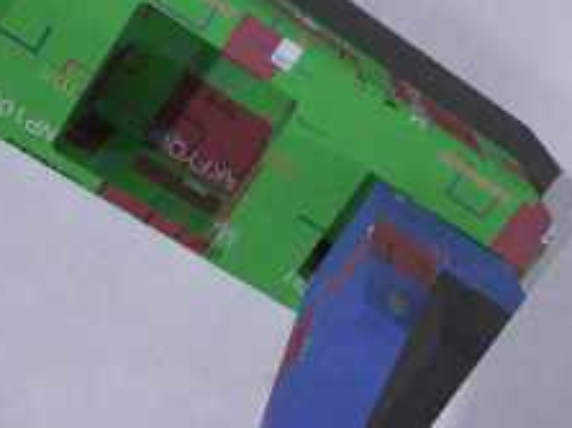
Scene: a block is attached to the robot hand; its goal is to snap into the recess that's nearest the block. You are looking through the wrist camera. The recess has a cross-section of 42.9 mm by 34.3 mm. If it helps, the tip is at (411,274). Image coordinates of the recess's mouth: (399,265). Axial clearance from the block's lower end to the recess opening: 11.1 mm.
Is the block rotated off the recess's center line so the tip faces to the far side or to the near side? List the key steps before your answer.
If it were straight, the block would be seen about 24° from end-on
It's seen about 18° from end-on
Its back end leans 24 - 18 = 6° to the near side, so its tip points to the far side
Answer: far side
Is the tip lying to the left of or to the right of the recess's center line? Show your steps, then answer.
Tip at (411,274), recess at (399,265)
Gap along the axis ≈ 11.1 mm
Pushed straight in, it lands at (408,257)
Its miss has a component of 9.7 px right
Scale that way ≈ 3.8 px/mm
Offset = 9.7 / 3.8 = 2.6 mm
Answer: right
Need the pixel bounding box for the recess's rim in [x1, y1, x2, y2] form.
[294, 170, 502, 353]
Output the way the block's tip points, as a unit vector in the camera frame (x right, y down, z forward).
[-0.04, -0.21, 0.98]
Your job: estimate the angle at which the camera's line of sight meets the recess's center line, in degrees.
24
